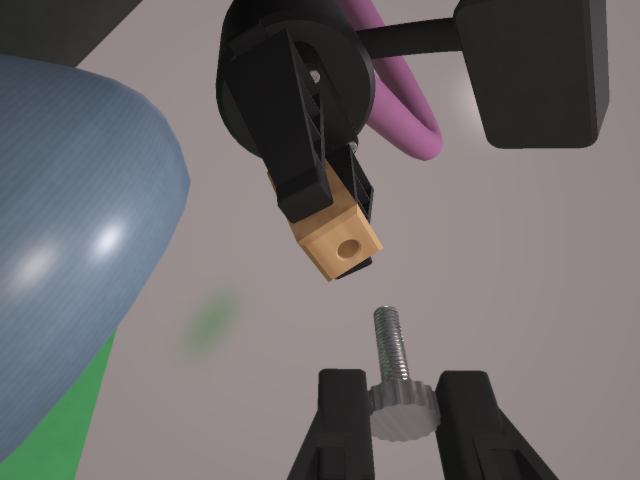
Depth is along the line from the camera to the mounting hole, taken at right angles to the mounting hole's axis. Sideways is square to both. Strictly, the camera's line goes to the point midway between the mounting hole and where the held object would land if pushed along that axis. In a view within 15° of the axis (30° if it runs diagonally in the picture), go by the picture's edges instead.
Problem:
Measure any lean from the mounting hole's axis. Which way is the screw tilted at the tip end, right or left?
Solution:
Right
